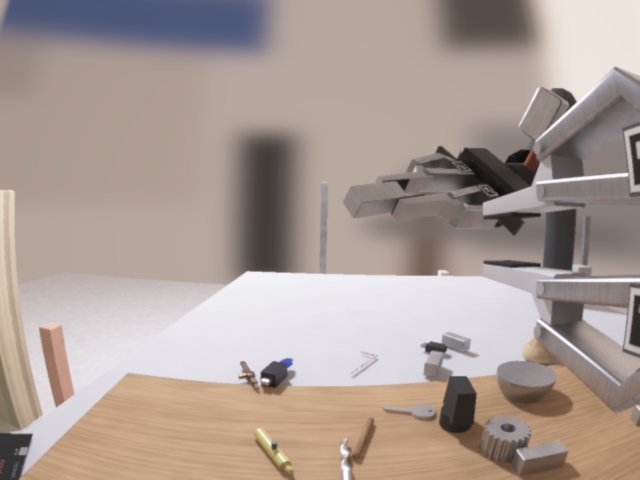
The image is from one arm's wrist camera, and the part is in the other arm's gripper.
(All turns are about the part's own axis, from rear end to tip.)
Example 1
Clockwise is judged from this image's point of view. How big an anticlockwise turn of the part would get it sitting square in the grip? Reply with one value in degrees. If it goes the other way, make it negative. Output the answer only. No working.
6
